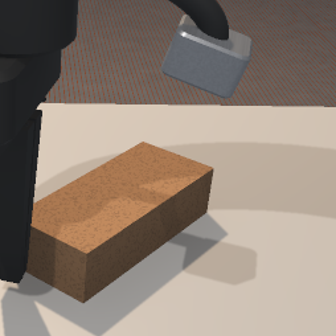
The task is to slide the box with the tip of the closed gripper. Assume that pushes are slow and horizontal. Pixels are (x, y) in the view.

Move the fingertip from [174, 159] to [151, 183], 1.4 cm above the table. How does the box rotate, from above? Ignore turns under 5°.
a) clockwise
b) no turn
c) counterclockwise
b
